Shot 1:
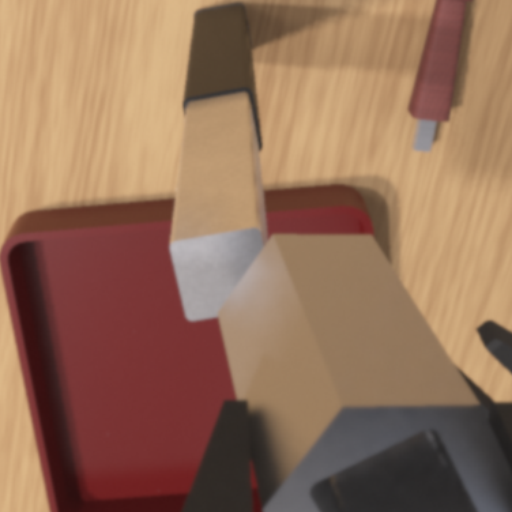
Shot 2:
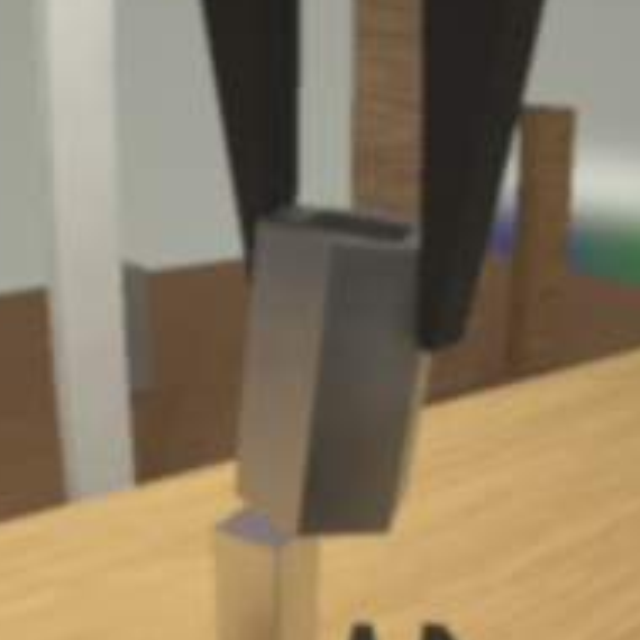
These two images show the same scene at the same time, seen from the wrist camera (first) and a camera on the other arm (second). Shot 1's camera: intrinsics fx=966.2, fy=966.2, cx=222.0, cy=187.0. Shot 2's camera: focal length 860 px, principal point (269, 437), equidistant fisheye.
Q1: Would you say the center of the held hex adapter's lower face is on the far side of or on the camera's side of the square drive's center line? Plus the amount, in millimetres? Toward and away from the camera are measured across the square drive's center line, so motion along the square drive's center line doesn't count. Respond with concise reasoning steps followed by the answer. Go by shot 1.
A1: Shot 1: leading end at (314, 311), square drive at (222, 275)
Shot 2: leading end at (322, 495), square drive at (266, 523)
Let g be the gap along the axis, d the offset away from shot 1's camera, and s the offset to the right in shot 1
s ≈ 11.8 mm
In shot 1 it looks 4.7 mm out along the axis: 0.46 g + 0.88 d - 0.08 s = 4.7
In shot 2 it looks 3.9 mm out along the axis: 0.88 g - 0.36 d - 0.3 s = 3.9
Solving: g = 9.1 mm, d = 1.6 mm
Answer: far side, 1.6 mm
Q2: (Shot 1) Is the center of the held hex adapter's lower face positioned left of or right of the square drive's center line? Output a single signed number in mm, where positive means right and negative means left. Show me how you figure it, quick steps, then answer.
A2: Leading end at (314, 311), square drive at (222, 275)
Gap along the axis ≈ 9.2 mm
Pushed straight on, it lands at (308, 278)
Its miss has a component of 85.1 px right
Scale that way ≈ 7.19 px/mm
Offset = 85.1 / 7.19 = 11.8 mm
Answer: 11.8
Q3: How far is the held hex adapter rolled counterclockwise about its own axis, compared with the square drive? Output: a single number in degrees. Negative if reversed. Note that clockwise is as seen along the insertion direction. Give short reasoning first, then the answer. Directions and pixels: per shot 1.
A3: Across its leading end, its midline runs from (238, 349) to (390, 273)
Matched to the square drive, that would run from (231, 330) to (396, 292)
So it's rolled about 16° counterclockwise
Answer: 16
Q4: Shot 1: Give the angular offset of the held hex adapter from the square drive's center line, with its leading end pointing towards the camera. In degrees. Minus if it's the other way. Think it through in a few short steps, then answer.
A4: Leading end at (314, 311)
30 mm back along its center line: (373, 451)
If it were straight, that would be at (339, 457)
The difference has a component of 2.6 px towards the camera
At about 8.06 px/mm, that's 2.6 / 8.06 = 0.3 mm
Its back end leans asin(0.3 / 30) = 1° that way, so its leading end points away from the camera
Answer: -1
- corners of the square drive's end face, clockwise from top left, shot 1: (168, 242), (259, 226), (275, 307), (187, 321)
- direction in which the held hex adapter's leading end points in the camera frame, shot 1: [-0.11, -0.35, 0.93]
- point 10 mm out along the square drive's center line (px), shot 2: (266, 464)
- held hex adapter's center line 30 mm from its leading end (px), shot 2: (349, 290)
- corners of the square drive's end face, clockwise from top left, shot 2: (209, 528), (257, 498), (323, 518), (277, 551)
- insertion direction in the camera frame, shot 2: [0.00, 0.93, 0.38]
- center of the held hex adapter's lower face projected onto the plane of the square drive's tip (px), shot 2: (321, 551)
